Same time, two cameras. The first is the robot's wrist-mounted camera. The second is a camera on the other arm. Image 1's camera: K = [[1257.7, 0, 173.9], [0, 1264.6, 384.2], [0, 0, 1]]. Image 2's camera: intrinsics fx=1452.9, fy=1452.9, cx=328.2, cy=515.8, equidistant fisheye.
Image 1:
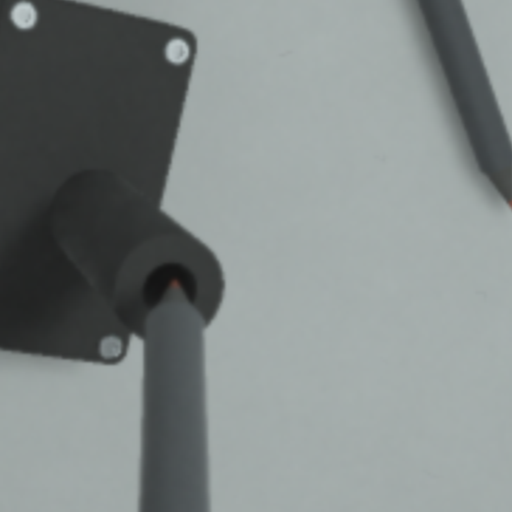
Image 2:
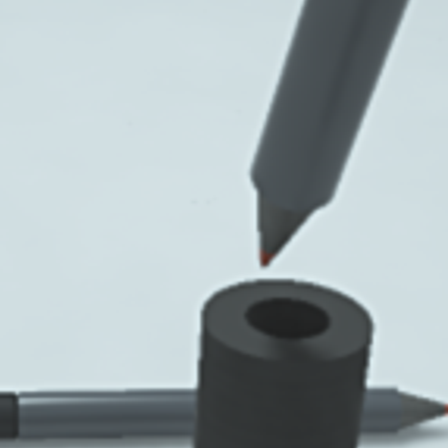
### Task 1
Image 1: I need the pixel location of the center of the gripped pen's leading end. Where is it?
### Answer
[174, 283]

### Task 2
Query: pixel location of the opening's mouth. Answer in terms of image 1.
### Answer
[170, 290]

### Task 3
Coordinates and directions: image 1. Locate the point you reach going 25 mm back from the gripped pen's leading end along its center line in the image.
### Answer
[174, 357]

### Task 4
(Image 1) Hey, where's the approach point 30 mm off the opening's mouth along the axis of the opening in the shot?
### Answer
[217, 337]

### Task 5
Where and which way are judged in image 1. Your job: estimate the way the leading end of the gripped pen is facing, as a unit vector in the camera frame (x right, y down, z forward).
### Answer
[0.00, -0.58, 0.82]

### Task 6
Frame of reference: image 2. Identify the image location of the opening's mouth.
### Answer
[288, 318]

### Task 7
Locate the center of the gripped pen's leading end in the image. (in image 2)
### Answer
[263, 265]

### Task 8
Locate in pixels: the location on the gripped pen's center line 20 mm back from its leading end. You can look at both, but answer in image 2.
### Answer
[303, 151]

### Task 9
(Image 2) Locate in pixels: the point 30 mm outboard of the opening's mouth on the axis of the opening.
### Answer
[310, 100]

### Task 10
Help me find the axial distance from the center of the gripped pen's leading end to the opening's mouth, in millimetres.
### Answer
7

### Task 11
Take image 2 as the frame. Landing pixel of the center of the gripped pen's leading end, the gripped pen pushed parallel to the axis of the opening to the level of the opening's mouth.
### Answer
[259, 316]

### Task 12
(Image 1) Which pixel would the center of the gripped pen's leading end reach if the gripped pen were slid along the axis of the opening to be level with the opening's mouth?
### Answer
[163, 273]

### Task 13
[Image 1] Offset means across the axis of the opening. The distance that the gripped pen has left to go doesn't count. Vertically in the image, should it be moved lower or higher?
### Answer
Lower

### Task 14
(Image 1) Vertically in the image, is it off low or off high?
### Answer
High

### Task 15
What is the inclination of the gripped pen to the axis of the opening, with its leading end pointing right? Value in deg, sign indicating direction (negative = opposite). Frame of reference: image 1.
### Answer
16

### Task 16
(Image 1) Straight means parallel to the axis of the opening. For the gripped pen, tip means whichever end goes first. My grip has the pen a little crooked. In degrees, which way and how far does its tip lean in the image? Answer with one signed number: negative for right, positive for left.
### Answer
-16°

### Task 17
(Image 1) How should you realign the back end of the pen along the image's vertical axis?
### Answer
Tilt it up
